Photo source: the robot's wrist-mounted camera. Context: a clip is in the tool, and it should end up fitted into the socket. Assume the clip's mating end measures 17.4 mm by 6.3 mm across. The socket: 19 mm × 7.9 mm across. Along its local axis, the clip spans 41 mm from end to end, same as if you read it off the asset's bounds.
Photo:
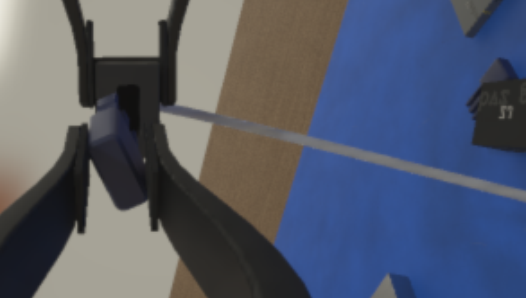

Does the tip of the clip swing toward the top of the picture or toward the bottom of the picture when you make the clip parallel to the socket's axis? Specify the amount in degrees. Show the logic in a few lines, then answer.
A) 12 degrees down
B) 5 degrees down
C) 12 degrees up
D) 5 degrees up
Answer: Tip at [117, 117]
30 mm back along its center line: [117, 156]
If it were straight, that would be at [117, 134]
The difference has a component of 23.1 px toward the bottom of the picture
At about 3.66 px/mm, that's 23.1 / 3.66 = 6.3 mm
Its tail end leans asin(6.3 / 30) = 12° that way, so its tip points toward the top of the picture
Answer: A
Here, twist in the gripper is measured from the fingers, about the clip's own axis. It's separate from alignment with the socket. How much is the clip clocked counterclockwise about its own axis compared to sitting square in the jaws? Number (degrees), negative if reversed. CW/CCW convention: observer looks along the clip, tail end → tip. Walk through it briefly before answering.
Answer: Across its tip, its midline runs from [108, 121] to [126, 113]
Square in the fingers, that would run from [107, 117] to [127, 117]
So it's rolled about 24° counterclockwise
Answer: +24
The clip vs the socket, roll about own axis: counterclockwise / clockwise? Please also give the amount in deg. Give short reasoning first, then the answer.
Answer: Across its tip, its midline runs from [108, 121] to [126, 113]
Matched to the socket, that would run from [107, 117] to [127, 117]
So it's rolled about 24° counterclockwise
Answer: counterclockwise, 24 degrees
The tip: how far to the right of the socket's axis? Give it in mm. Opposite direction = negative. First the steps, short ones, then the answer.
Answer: Tip at [117, 117], socket at [128, 112]
Gap along the axis ≈ 13.5 mm
Pushed straight in, it lands at [117, 111]
Its miss has a component of 11.1 px left
Scale that way ≈ 2.96 px/mm
Offset = 11.1 / 2.96 = 3.8 mm
Answer: -3.8
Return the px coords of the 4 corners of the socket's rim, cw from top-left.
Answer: [116, 84], [139, 84], [140, 140], [117, 140]
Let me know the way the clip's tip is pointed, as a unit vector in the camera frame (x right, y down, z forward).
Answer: [-0.07, -0.37, 0.93]
